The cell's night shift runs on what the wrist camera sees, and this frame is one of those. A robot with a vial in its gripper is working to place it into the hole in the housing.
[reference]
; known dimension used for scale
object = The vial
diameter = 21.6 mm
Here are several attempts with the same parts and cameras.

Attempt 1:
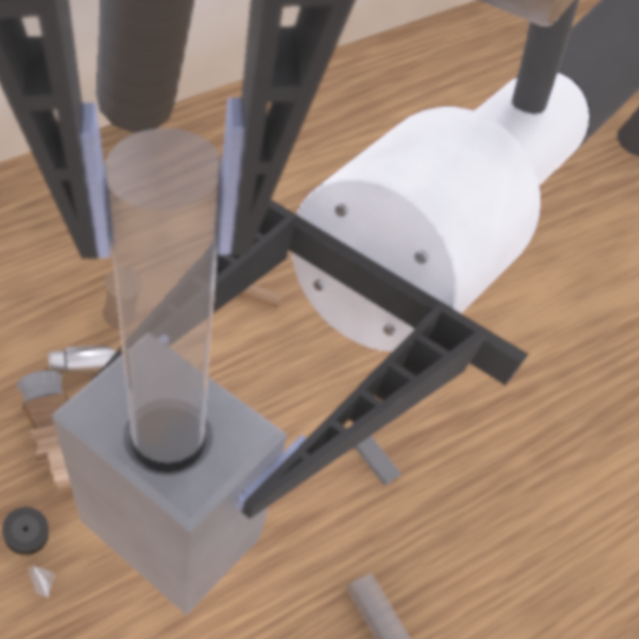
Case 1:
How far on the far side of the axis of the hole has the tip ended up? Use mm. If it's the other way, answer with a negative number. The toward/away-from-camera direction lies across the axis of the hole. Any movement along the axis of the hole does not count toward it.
0
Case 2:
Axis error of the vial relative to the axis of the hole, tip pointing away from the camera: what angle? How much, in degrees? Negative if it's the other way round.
0
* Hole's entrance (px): [167, 436]

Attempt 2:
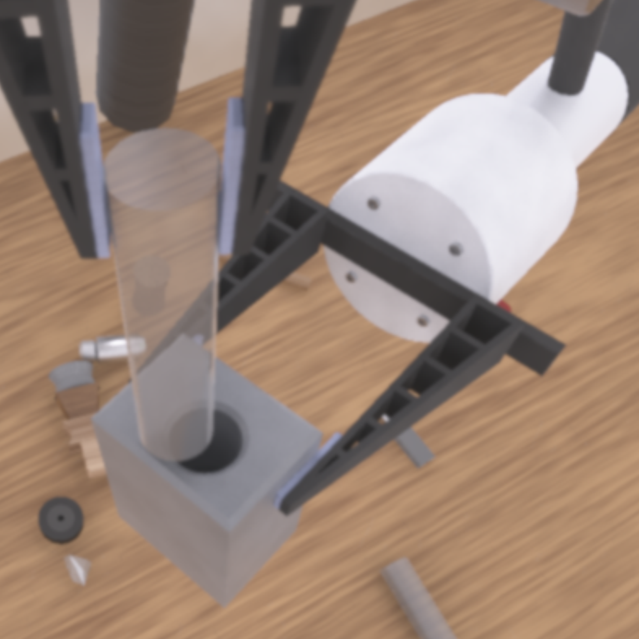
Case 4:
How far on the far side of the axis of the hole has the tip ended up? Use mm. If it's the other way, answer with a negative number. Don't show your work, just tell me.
-1
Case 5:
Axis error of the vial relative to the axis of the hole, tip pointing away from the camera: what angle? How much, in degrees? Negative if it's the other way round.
-1
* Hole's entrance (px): [205, 437]

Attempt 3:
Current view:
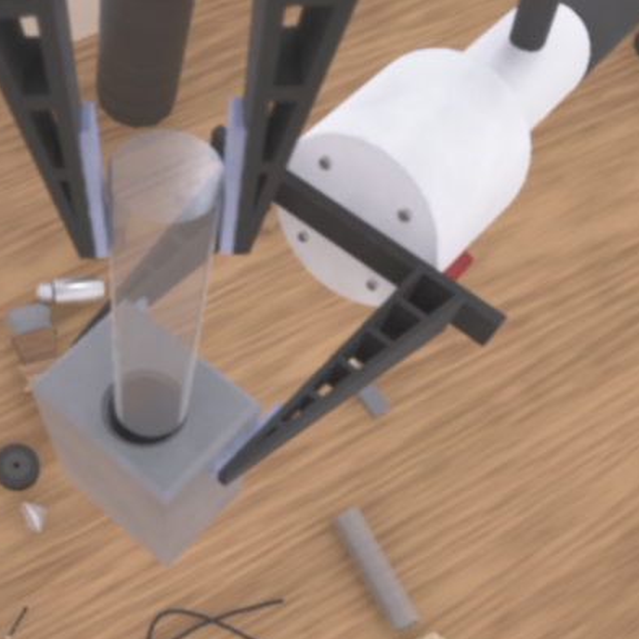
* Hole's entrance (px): [144, 407]

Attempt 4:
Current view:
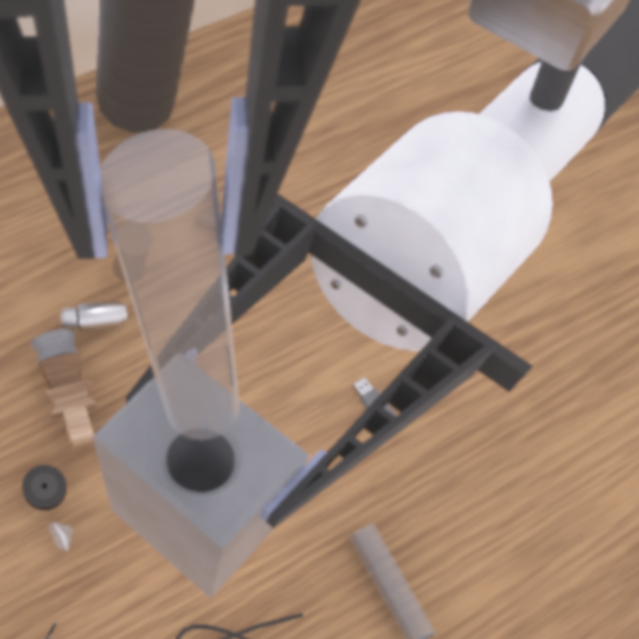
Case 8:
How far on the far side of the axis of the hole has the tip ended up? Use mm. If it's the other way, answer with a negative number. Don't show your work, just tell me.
6
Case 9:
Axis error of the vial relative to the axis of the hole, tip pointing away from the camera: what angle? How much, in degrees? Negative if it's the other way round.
0
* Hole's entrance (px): [200, 457]

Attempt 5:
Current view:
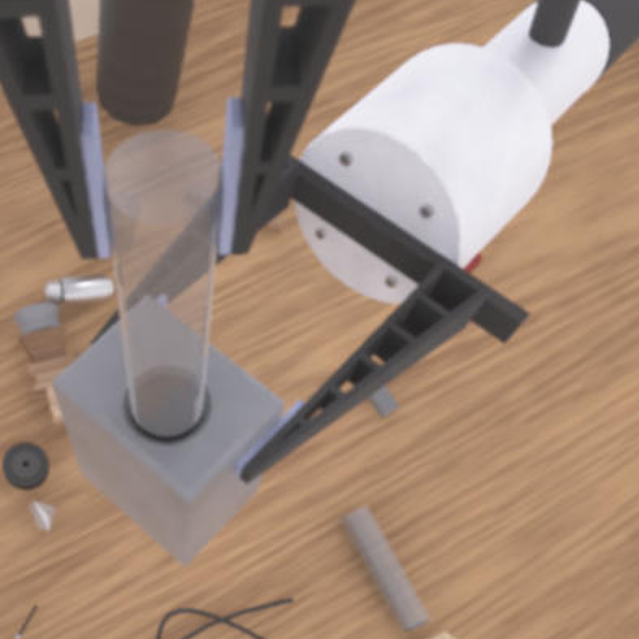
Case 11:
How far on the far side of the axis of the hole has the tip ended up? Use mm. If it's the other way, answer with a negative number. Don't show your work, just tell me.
0
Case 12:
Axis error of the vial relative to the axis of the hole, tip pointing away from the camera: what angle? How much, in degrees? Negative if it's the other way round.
0
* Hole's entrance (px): [167, 404]

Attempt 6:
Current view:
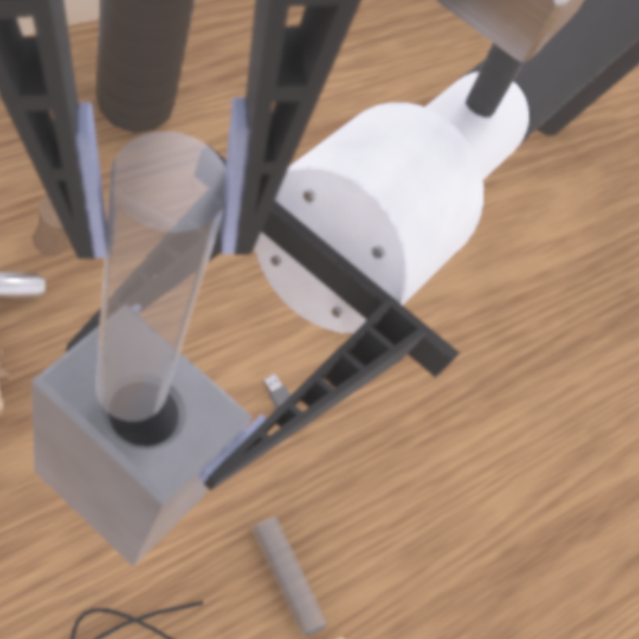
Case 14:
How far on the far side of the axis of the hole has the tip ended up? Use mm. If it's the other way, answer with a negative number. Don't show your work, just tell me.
1
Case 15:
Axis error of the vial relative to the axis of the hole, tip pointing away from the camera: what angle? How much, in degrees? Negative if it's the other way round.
4
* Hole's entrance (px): [144, 411]

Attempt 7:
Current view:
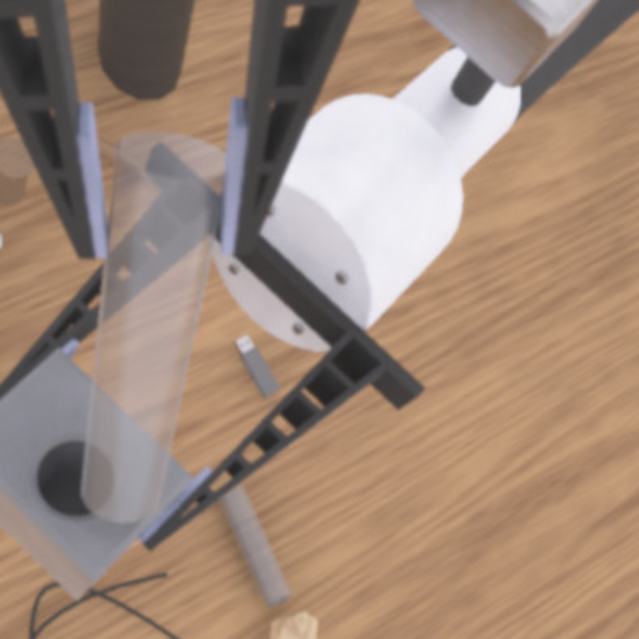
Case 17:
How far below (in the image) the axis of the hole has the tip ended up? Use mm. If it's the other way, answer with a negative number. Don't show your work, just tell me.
8
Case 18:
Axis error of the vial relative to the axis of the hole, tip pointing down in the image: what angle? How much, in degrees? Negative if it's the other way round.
32
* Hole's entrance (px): [76, 476]

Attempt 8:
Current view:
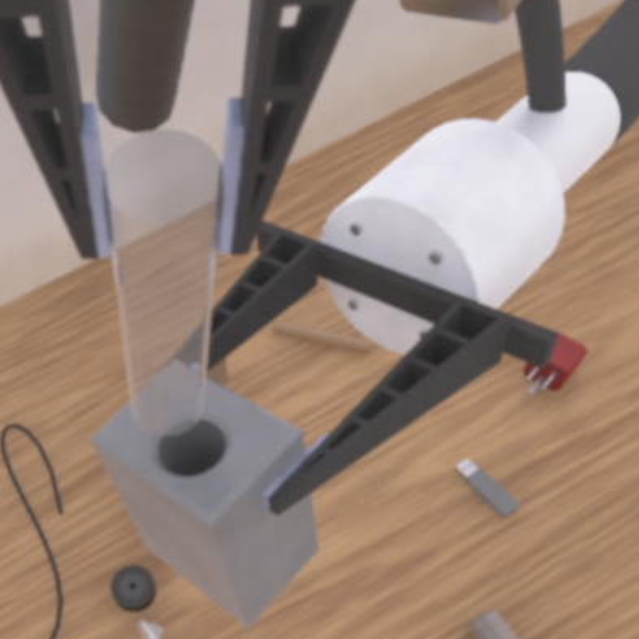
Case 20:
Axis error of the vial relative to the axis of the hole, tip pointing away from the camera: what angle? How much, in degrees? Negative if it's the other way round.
17
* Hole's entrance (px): [190, 443]
